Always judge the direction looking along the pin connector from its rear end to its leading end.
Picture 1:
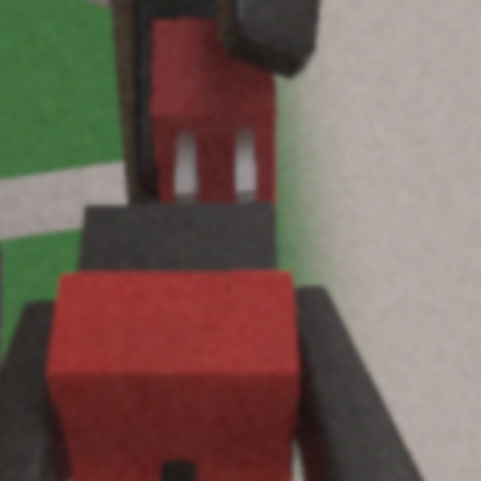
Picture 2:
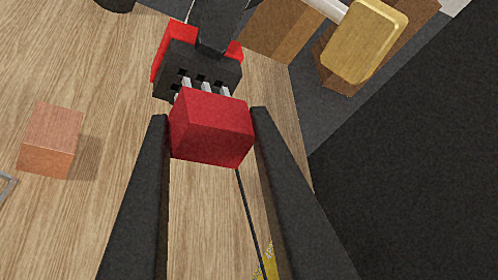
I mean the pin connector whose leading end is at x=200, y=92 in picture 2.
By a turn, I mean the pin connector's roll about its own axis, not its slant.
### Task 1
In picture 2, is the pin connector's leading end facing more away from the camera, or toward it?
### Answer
Away
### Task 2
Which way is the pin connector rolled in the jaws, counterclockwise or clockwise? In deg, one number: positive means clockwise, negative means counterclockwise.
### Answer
27
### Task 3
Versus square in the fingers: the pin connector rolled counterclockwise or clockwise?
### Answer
Clockwise
